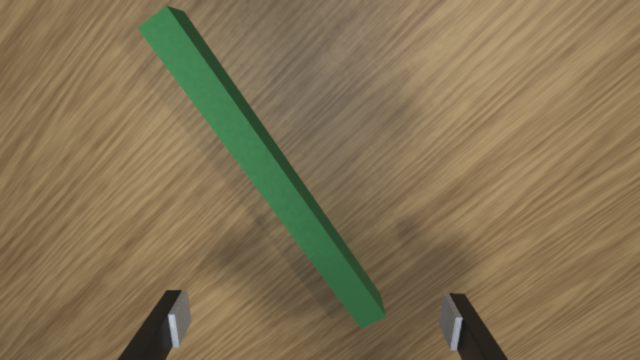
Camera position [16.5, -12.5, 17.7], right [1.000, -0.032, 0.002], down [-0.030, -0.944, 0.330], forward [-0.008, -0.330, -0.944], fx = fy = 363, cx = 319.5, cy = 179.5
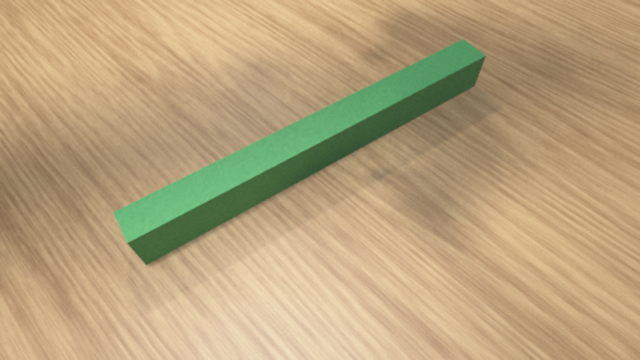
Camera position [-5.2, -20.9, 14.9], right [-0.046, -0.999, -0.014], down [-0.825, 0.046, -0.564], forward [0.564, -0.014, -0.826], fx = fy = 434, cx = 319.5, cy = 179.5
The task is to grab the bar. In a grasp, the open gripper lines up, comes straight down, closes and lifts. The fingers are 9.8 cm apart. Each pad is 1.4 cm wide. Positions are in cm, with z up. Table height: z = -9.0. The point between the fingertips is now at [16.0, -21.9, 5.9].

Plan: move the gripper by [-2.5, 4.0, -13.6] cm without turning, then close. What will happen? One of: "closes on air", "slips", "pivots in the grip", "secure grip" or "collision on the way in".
pivots in the grip
